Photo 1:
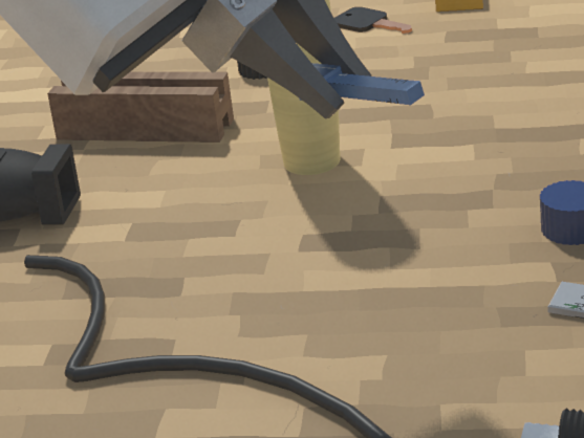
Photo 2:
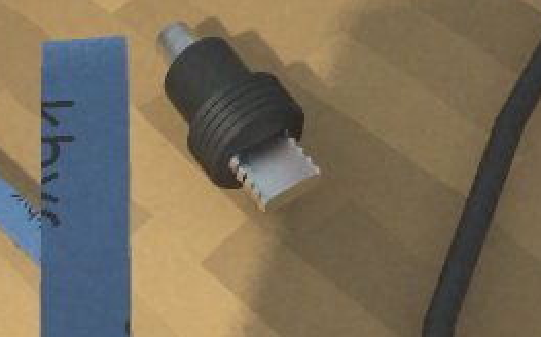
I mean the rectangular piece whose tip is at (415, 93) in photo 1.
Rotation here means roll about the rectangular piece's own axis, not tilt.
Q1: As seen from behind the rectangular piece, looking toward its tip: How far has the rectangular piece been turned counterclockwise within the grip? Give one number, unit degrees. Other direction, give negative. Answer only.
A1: 7

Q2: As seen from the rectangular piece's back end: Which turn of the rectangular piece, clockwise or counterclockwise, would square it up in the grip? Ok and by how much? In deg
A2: Clockwise, 7°
